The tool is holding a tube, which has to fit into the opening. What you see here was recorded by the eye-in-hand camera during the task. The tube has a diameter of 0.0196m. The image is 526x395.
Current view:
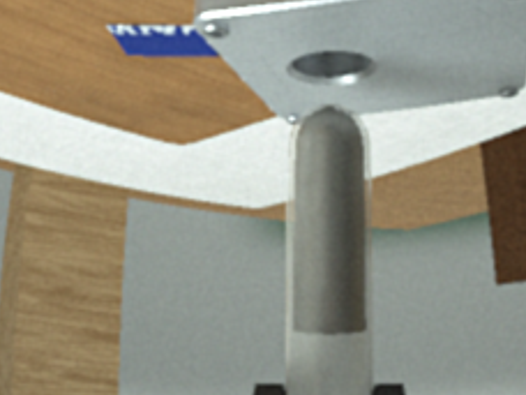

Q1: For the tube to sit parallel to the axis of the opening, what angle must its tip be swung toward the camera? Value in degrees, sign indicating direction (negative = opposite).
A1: -6
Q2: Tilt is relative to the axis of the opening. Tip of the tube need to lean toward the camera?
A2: No
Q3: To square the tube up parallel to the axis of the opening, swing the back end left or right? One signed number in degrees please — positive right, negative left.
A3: 2
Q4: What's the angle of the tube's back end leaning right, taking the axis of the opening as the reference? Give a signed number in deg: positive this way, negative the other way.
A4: -2
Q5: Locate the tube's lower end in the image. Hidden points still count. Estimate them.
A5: (329, 105)
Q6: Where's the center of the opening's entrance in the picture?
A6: (331, 68)
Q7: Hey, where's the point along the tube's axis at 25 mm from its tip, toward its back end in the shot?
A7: (329, 205)
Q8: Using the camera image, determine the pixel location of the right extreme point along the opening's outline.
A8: (371, 67)
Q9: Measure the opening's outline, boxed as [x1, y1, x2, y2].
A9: [292, 53, 371, 82]
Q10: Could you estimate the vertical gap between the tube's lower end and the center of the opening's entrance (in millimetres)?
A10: 10.4
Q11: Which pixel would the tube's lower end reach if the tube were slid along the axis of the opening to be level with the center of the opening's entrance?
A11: (328, 67)
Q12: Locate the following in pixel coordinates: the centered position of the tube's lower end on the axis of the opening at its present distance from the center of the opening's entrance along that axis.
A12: (333, 107)
